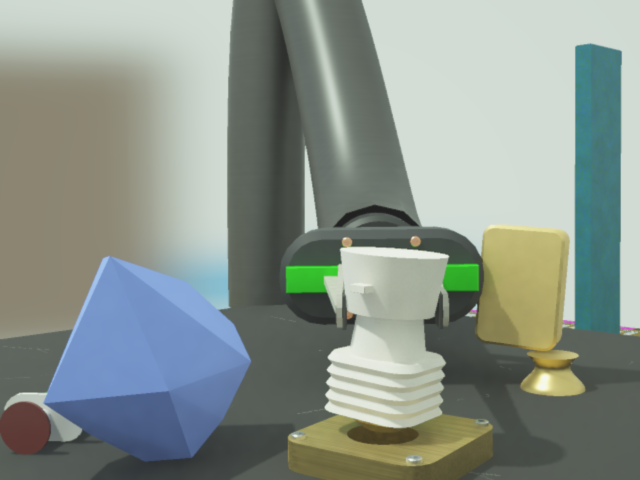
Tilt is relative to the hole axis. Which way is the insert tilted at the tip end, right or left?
Left
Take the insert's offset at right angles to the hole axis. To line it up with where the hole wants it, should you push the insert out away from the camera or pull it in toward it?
Pull in
